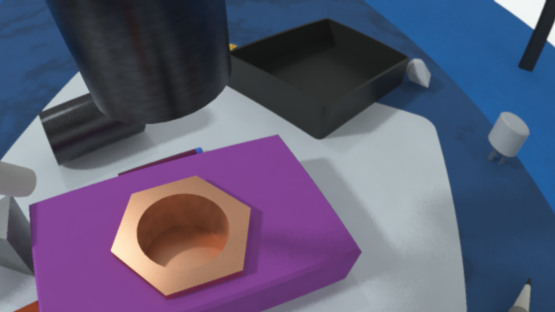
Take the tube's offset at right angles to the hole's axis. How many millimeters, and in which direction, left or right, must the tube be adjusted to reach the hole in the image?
2 mm, right
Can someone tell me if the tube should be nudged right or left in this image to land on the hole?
It should be nudged right.
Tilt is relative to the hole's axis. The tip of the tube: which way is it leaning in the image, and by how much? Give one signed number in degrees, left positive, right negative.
-7°
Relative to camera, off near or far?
Near
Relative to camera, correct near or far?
Far
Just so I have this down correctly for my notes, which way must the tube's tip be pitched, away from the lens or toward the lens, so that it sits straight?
Toward
